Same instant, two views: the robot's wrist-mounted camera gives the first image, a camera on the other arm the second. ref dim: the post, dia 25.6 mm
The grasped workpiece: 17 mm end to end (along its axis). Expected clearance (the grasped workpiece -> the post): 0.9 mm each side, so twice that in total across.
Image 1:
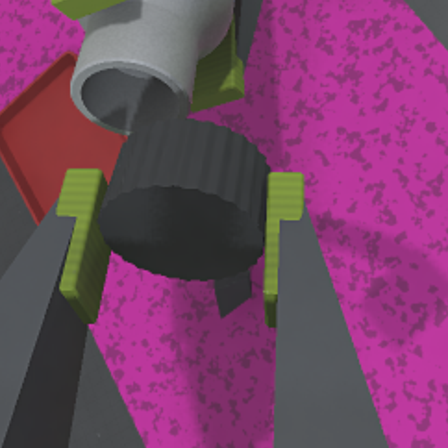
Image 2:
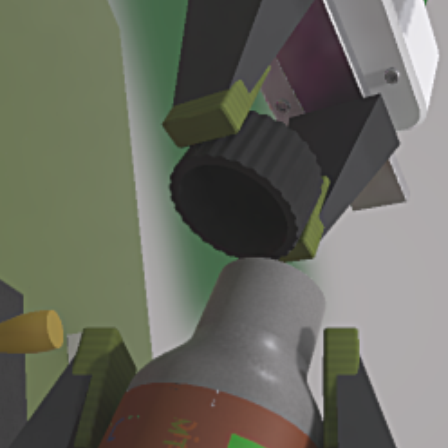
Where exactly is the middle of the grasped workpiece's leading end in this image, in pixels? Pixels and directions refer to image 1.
(195, 172)
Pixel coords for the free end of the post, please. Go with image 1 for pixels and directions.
(130, 102)
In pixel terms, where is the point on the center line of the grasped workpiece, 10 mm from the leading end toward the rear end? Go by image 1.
(187, 210)
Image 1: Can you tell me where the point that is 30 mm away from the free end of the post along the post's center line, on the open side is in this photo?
(104, 222)
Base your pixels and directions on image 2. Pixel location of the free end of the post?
(272, 294)
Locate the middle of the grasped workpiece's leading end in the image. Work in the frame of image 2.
(232, 213)
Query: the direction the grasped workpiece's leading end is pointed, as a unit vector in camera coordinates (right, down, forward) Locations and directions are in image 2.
[-0.33, 0.75, -0.56]
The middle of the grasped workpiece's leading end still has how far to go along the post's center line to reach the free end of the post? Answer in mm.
13.2 mm
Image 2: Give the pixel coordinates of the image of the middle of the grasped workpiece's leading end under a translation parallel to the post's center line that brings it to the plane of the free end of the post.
(213, 254)
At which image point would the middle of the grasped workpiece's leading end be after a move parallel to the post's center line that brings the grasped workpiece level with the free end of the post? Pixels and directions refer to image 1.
(201, 124)
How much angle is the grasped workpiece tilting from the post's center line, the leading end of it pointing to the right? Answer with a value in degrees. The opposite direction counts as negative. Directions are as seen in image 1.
+4
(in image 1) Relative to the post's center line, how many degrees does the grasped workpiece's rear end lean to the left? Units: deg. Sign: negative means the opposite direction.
+4
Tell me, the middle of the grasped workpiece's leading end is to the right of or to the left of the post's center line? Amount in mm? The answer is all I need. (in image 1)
right, 15.9 mm
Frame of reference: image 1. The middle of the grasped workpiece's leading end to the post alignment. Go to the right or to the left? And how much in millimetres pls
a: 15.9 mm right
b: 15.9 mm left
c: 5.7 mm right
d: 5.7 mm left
b
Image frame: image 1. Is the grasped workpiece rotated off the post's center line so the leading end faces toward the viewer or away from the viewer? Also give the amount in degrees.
away, 5 degrees
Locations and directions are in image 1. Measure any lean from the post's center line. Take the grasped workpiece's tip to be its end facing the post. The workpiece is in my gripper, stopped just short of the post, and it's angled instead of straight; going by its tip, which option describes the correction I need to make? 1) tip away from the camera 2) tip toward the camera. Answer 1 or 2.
2
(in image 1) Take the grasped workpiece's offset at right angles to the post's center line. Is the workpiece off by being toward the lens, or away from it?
Away from the lens, 3.4 mm.
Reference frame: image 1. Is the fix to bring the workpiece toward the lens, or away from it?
Toward the lens, 3.4 mm.
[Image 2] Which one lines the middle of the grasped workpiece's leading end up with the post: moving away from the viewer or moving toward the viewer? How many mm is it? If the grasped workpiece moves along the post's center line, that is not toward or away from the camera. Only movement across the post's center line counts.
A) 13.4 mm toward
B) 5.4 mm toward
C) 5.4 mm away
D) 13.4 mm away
C
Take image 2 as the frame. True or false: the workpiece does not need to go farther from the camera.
False
